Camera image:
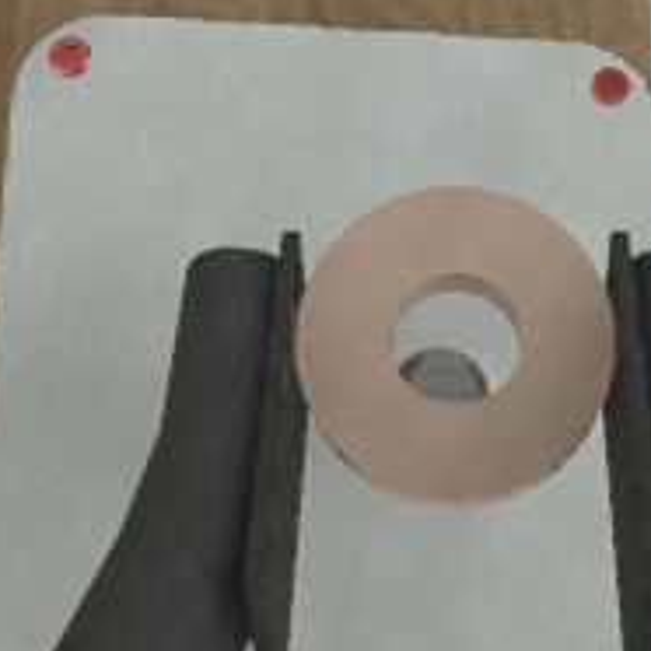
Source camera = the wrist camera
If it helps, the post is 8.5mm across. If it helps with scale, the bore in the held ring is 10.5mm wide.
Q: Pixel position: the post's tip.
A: (442, 393)

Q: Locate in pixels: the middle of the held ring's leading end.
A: (455, 354)

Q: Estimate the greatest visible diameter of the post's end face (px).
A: 71 px

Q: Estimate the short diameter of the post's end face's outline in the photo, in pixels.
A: 69 px

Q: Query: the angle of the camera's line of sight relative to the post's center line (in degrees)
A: 13°

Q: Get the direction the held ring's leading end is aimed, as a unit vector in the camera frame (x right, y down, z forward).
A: [0.00, 0.34, 0.94]

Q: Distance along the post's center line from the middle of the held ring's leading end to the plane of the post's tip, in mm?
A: Unclear when looking along the axis: roughly 0 to 9 mm. A look from the side would settle it.

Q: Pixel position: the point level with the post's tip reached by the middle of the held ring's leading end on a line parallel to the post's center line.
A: (447, 366)

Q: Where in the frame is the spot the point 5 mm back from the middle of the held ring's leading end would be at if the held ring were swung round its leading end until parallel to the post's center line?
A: (464, 341)

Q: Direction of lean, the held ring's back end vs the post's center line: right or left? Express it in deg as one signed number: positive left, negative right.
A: 8

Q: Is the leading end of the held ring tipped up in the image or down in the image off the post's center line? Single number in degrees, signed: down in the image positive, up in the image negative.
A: 0

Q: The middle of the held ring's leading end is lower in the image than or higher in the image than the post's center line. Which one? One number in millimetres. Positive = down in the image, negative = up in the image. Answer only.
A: -2.4

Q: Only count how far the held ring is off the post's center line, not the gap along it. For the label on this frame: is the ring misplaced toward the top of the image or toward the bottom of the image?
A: Top
